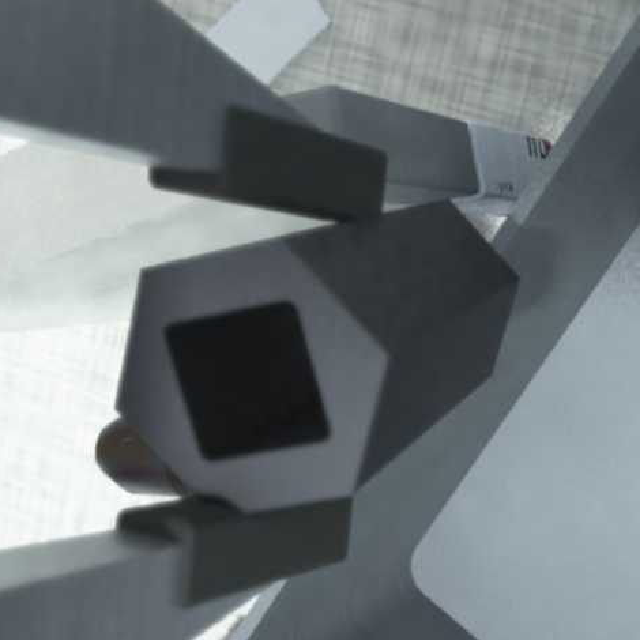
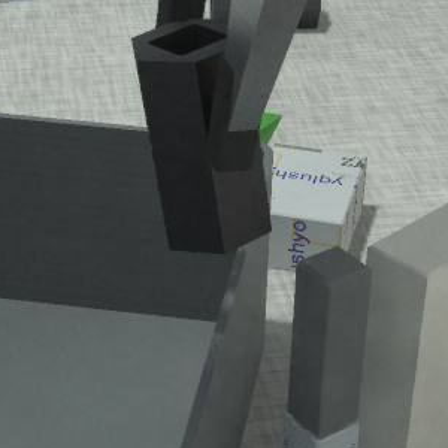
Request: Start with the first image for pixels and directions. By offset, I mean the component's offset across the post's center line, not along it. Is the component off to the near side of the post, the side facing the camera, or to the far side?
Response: near

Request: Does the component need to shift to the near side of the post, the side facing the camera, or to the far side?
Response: far

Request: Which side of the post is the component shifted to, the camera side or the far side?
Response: The camera side, 20.2 mm.

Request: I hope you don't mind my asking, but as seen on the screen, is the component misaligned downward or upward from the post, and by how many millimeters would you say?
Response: Downward, 19.9 mm

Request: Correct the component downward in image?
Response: No

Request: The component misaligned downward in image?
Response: Yes

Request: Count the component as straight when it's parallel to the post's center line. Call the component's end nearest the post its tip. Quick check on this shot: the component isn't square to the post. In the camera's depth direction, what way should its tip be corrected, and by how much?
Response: Toward the camera, 7.0°

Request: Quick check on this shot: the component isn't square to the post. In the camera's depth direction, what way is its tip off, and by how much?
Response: Away from the camera, 7.0°

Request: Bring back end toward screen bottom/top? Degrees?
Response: Toward screen top, 6.6°

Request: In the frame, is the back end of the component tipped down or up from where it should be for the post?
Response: down

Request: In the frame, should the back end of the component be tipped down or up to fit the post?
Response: up

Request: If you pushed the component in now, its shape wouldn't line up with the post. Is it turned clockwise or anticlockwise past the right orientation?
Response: It's turned anticlockwise past it.
